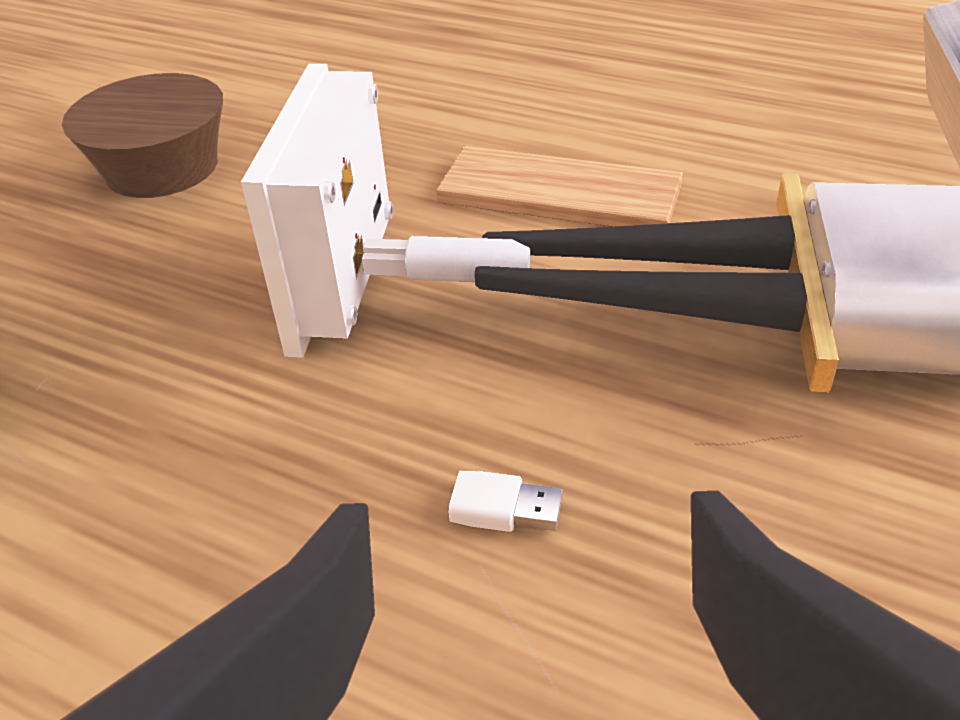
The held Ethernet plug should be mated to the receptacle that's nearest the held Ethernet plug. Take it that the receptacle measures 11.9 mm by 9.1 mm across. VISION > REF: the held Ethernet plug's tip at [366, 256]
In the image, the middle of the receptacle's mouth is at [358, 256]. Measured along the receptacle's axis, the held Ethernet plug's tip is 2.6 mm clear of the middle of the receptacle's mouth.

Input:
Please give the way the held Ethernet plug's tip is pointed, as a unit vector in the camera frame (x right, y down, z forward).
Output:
[-0.99, -0.05, 0.13]
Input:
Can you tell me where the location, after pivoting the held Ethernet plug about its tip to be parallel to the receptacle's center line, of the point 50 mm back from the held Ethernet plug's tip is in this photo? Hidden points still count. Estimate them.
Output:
[511, 261]
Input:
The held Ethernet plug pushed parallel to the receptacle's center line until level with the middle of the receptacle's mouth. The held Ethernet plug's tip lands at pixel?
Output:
[358, 256]
